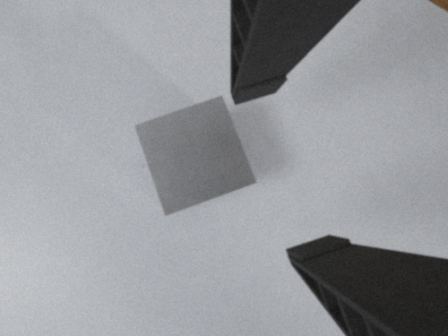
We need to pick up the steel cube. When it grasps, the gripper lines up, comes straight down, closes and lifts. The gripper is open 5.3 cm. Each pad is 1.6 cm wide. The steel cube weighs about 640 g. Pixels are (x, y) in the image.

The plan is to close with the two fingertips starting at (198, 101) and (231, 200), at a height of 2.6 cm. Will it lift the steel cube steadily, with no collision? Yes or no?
Yes
